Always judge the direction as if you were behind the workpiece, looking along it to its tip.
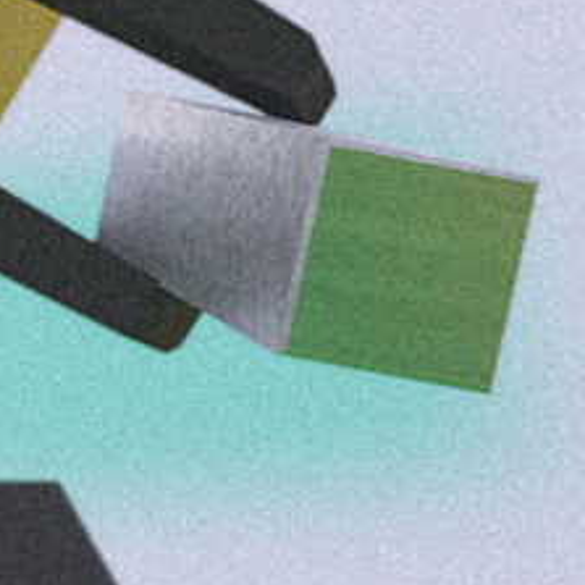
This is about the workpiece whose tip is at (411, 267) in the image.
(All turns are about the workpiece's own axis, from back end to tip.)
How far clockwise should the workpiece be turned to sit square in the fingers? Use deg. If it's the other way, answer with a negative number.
-20
